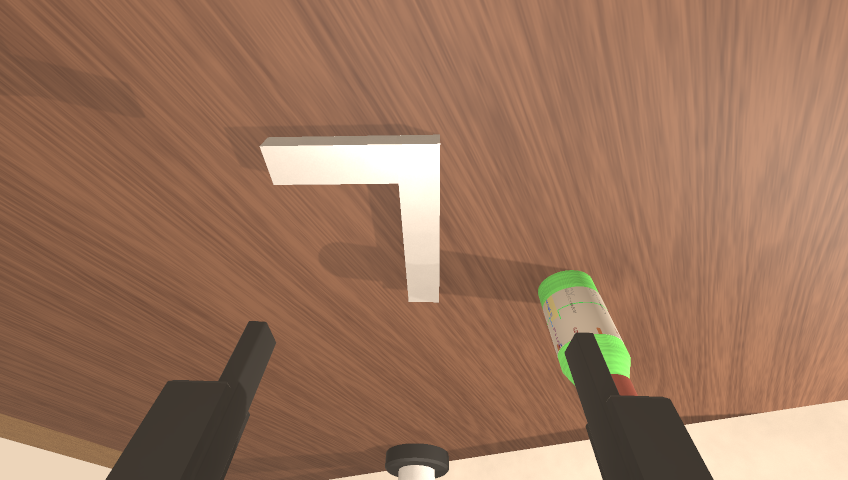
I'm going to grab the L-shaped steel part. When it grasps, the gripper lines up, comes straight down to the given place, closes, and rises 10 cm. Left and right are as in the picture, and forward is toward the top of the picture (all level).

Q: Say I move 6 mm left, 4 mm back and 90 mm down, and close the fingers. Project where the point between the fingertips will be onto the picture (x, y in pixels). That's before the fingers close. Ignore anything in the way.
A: [414, 202]

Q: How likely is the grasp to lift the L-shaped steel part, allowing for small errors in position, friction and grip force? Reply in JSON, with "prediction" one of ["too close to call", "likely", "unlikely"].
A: {"prediction": "likely"}
